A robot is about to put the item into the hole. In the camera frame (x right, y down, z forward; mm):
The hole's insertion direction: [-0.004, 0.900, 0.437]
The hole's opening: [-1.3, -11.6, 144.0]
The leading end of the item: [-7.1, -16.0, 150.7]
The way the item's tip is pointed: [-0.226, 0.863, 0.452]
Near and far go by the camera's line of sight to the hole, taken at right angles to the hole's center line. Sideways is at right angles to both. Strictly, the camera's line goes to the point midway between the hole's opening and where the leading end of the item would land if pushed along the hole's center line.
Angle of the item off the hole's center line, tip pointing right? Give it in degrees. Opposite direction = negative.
-13
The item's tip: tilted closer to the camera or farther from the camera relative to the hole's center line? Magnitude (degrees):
2° farther
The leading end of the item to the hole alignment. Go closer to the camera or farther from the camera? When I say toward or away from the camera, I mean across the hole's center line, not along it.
closer
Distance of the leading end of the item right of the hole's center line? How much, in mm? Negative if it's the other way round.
-5.6
